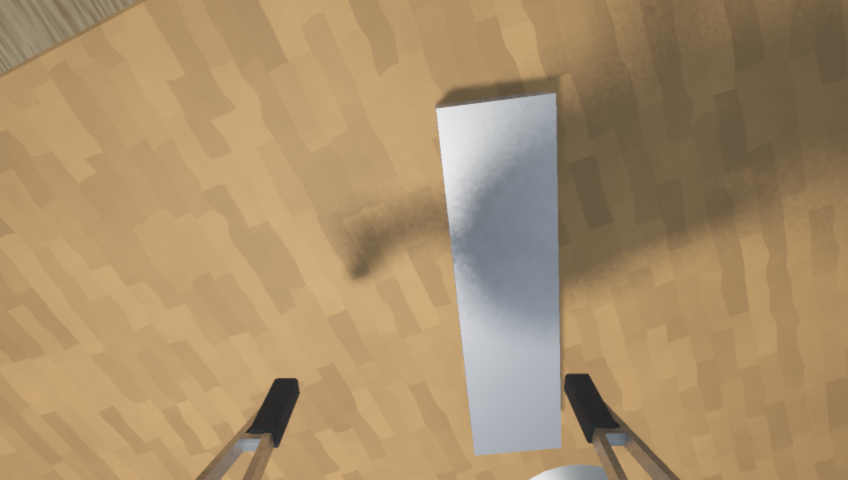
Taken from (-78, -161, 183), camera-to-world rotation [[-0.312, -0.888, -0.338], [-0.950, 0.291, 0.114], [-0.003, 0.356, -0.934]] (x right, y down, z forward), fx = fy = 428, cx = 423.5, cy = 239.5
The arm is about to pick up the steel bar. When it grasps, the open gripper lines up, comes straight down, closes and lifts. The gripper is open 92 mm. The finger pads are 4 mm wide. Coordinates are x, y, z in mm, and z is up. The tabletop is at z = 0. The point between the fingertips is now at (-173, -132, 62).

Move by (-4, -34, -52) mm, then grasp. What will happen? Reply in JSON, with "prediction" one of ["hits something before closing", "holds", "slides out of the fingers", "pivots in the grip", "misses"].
{"prediction": "holds"}
